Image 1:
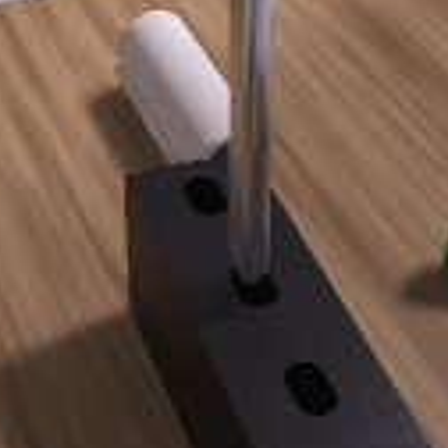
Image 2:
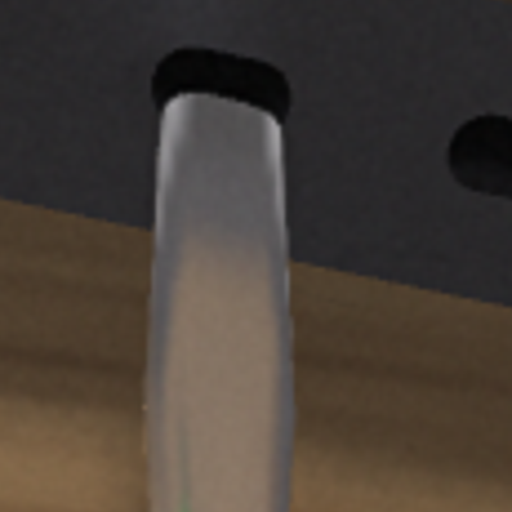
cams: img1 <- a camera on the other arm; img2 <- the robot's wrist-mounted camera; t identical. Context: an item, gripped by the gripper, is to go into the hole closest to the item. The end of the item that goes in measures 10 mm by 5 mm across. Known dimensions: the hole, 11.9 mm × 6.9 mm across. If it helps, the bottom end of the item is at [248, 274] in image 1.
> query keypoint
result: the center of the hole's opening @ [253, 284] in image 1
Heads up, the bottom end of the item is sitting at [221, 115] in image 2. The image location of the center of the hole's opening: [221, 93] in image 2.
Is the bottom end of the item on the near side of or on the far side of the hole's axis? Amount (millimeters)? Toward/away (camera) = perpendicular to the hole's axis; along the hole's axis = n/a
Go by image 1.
Near side, 0.4 mm

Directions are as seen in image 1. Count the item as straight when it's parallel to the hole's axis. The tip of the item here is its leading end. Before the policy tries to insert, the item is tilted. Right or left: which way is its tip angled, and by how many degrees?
Right, 2 degrees

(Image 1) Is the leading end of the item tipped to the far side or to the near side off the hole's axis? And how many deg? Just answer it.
Near side, 6°

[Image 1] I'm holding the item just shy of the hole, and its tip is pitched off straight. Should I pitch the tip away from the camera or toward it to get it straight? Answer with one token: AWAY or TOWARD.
AWAY
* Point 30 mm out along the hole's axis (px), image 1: [261, 147]
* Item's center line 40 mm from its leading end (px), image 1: [251, 67]
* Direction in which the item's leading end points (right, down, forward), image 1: [0.11, 0.76, 0.65]
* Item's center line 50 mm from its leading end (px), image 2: [219, 357]
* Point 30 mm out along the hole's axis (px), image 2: [261, 234]
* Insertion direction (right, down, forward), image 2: [-0.10, -0.55, 0.83]
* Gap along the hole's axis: 2.6 mm
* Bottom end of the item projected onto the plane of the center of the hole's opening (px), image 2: [218, 104]
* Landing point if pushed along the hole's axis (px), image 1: [248, 285]
